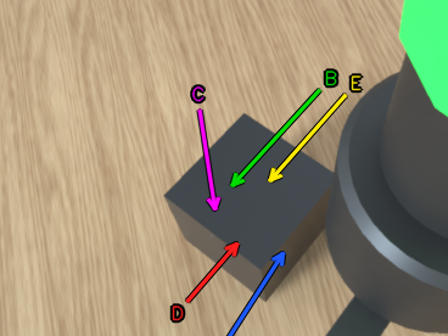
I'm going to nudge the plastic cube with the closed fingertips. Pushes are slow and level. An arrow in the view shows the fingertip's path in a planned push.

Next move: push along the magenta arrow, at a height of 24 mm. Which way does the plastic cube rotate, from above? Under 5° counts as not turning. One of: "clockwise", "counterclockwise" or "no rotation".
counterclockwise
